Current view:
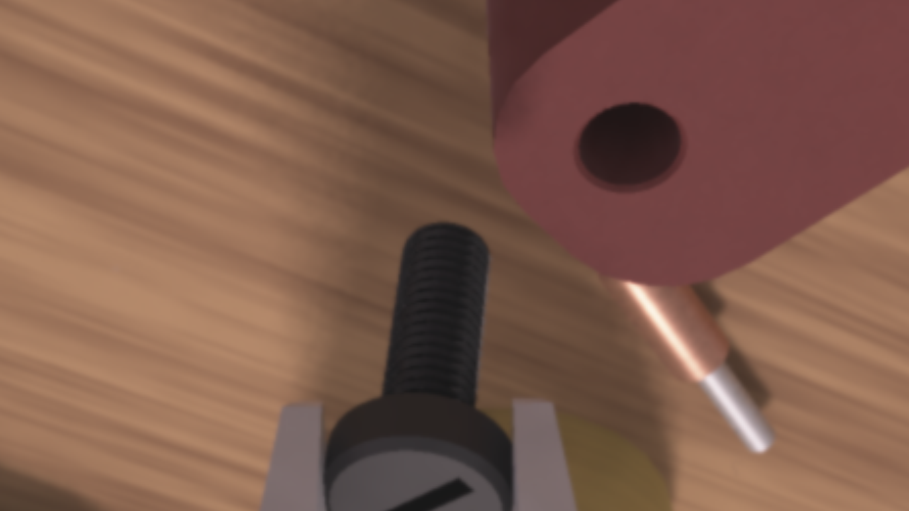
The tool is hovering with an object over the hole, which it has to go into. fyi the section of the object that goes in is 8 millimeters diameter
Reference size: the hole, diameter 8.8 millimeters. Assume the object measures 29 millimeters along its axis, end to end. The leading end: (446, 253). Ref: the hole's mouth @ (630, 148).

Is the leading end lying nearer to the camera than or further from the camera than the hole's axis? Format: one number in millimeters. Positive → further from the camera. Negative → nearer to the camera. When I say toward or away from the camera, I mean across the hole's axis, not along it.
8.5
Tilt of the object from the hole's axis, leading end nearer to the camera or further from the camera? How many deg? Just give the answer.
1 deg nearer
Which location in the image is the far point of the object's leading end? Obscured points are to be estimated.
(450, 284)
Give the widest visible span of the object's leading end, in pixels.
86
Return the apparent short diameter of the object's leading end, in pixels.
63
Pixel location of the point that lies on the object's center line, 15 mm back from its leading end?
(431, 376)
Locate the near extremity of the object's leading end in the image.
(442, 220)
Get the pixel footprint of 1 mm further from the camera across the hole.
9.4
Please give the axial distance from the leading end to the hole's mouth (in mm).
1.7
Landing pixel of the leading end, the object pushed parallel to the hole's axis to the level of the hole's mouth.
(446, 240)
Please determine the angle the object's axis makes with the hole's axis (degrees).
6
